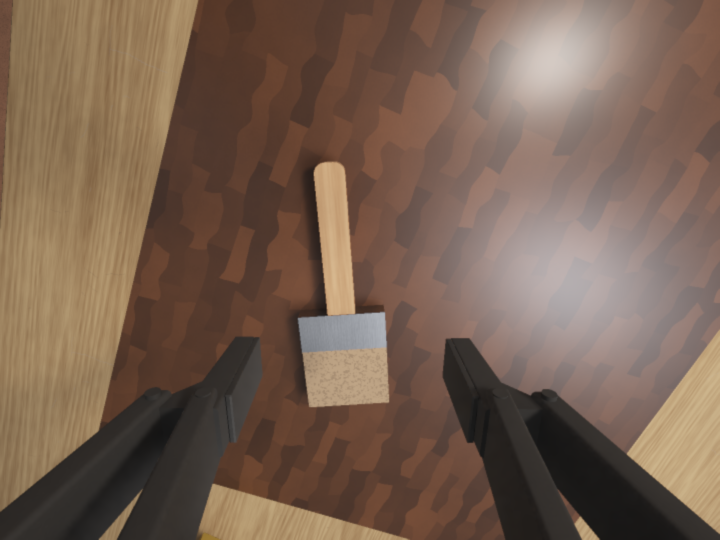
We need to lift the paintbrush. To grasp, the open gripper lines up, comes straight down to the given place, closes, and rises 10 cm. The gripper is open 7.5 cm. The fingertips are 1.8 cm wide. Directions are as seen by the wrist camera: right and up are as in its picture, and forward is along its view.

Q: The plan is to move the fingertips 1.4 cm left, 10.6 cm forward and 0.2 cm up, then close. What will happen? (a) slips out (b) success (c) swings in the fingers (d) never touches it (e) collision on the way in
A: b

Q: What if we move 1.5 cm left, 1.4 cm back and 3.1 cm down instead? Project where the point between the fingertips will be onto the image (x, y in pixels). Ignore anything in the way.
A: (311, 446)

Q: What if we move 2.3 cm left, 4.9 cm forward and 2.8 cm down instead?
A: (311, 389)

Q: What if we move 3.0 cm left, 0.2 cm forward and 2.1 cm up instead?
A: (280, 306)

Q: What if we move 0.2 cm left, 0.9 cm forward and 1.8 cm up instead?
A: (349, 311)
